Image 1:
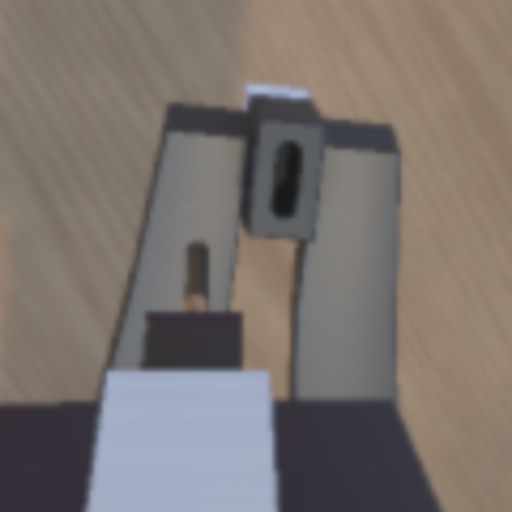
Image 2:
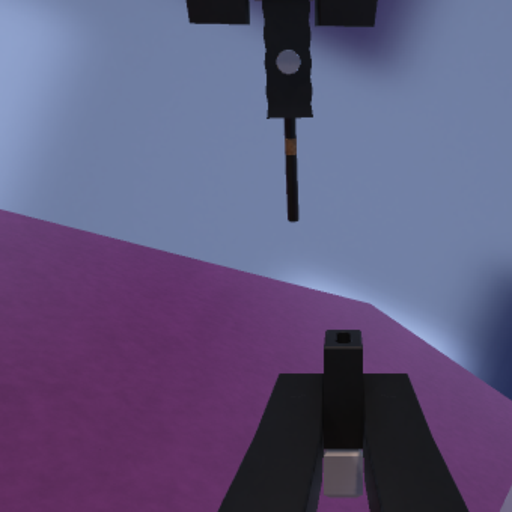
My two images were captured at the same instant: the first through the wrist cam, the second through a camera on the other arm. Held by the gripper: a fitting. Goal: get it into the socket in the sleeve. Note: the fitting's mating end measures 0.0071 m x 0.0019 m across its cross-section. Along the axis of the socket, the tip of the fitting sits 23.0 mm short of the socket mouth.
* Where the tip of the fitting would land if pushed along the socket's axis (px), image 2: [293, 345]
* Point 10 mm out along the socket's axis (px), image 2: [343, 284]
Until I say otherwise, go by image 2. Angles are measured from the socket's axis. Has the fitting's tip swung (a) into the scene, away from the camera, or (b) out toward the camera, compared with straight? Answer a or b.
a
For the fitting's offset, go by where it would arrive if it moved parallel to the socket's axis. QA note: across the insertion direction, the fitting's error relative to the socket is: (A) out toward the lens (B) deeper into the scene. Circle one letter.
A
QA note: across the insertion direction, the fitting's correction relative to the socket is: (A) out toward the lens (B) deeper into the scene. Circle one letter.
B
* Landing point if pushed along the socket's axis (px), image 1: [193, 223]
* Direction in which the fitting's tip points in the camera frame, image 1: [0.01, -0.21, 0.98]
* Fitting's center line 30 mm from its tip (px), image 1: [191, 454]
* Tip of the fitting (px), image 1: [197, 277]
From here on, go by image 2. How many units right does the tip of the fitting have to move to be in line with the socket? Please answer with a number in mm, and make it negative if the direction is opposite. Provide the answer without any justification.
9
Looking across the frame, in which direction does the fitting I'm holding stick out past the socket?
To the left.
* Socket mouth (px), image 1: [286, 180]
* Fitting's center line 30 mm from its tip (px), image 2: [286, 40]
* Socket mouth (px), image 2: [343, 337]
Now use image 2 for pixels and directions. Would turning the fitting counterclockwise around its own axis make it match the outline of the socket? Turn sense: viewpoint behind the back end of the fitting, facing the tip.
No
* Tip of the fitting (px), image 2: [293, 217]
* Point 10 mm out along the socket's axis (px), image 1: [294, 198]
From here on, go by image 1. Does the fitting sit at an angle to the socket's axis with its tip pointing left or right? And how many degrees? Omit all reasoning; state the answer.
Right, 2 deg
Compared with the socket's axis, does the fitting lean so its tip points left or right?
Right
